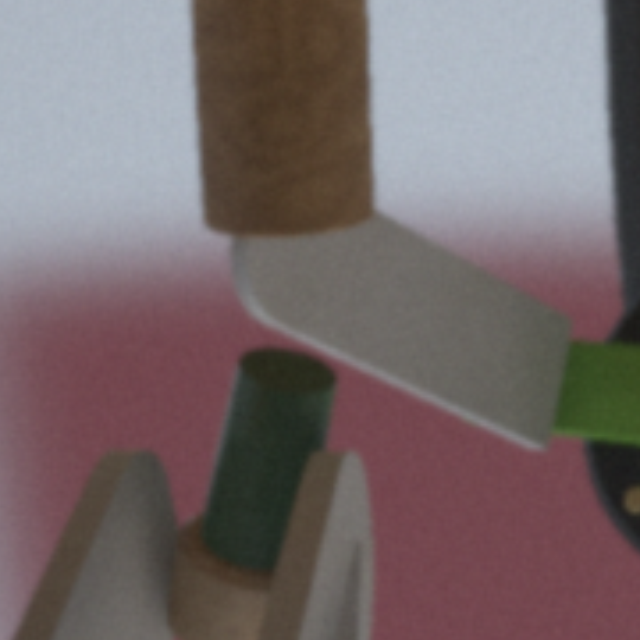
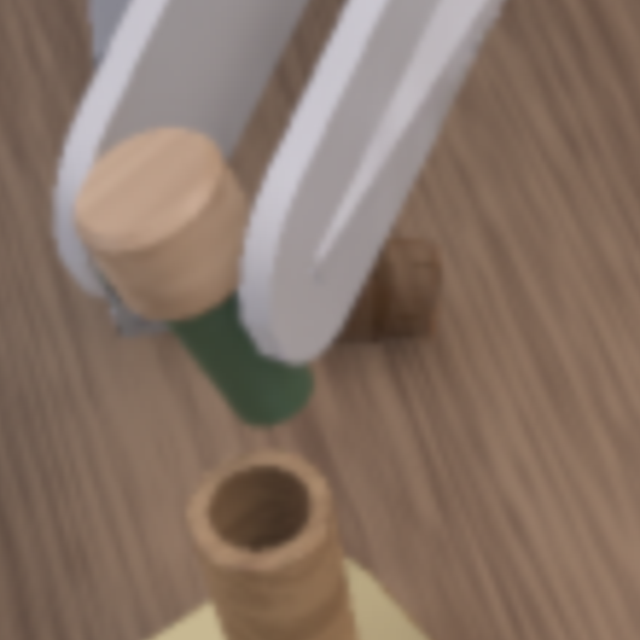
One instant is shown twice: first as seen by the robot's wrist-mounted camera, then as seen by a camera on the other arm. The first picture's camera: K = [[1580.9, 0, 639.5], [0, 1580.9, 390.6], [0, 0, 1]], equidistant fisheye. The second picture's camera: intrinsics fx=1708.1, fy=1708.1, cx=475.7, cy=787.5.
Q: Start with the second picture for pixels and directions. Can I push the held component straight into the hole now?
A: Not yet. Tilt the held component's rear end 15.1° to the right and 6.4° toward the viewer, pivoting on its leading end. Shift the held component 0.44 cm to the left and 0.48 cm toward the viewer. Then push it straight in.
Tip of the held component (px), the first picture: [288, 369]
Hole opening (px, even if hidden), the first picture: [289, 219]
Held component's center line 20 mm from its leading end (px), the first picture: [253, 548]
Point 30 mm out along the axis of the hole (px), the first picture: [309, 510]
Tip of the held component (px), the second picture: [273, 392]
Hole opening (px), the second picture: [259, 507]
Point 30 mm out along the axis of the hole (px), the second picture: [214, 325]
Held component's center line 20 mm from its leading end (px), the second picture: [189, 259]
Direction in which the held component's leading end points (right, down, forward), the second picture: [0.31, 0.46, 0.83]
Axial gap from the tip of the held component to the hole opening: 1.30 cm
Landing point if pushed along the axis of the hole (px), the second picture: [289, 466]
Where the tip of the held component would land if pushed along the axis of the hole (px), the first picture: [279, 235]
